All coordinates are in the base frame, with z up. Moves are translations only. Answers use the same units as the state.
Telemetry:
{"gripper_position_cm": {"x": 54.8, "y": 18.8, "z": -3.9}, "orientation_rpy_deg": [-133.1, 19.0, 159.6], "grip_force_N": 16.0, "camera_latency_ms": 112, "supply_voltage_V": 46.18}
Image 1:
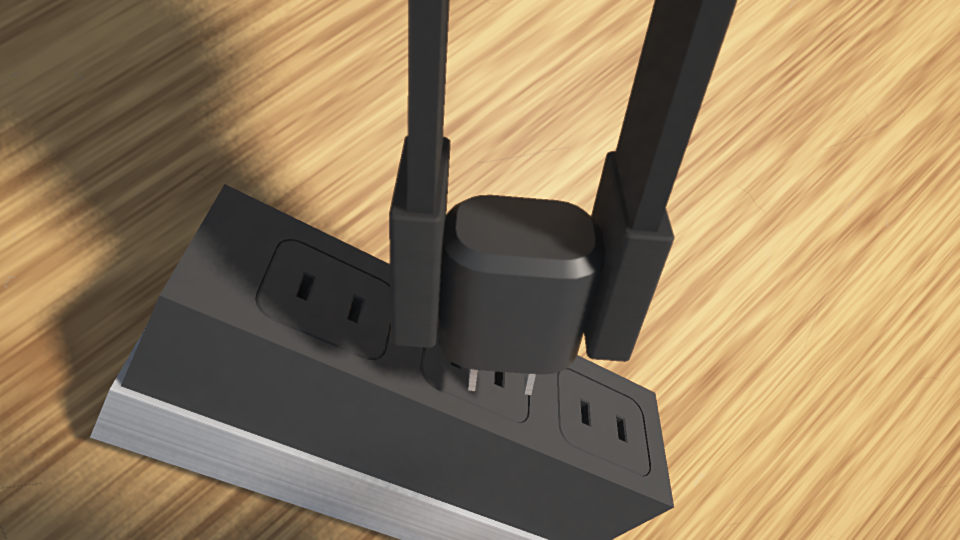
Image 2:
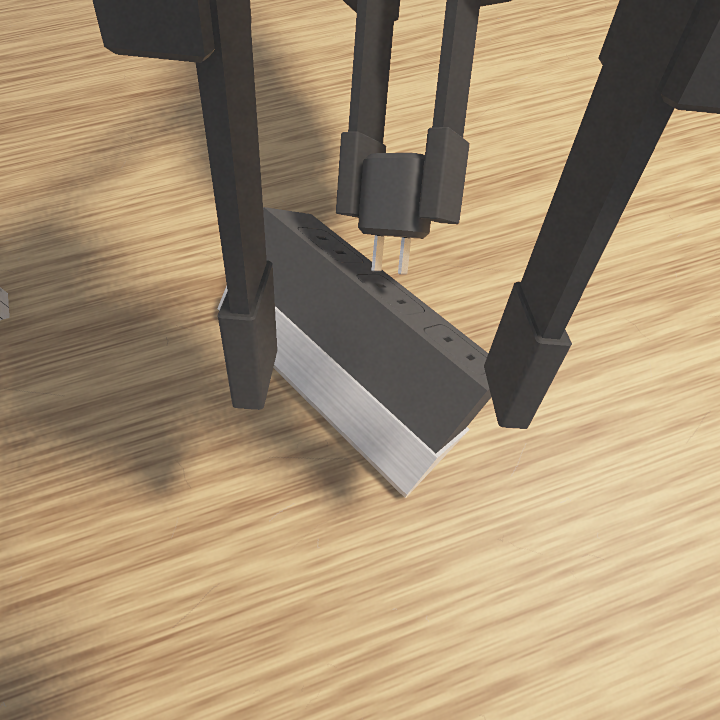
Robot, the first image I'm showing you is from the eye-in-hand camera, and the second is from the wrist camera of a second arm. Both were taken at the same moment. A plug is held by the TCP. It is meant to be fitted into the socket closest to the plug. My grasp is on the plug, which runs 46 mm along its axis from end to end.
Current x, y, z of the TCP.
{"x": 54.8, "y": 18.8, "z": -3.9}
